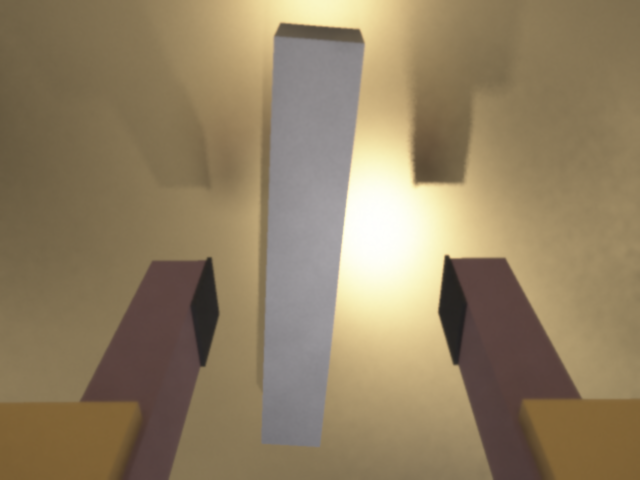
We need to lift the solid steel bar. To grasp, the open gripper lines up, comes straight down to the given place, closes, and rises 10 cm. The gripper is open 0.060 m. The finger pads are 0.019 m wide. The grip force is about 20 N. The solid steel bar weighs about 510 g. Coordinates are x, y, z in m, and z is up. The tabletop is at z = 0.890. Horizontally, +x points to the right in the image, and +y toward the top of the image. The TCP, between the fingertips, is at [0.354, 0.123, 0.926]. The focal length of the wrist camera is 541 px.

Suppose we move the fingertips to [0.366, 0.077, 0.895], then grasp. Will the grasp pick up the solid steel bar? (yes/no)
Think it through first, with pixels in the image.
Open fingertips: [274, 338] and [441, 337]
Their height above the table: 0.005 m
Way in: a finger hits the solid steel bar at [269, 357].
Answer: no

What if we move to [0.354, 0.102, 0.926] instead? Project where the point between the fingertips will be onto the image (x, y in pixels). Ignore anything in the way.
[327, 342]

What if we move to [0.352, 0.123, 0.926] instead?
[319, 284]

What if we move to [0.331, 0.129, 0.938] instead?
[230, 290]
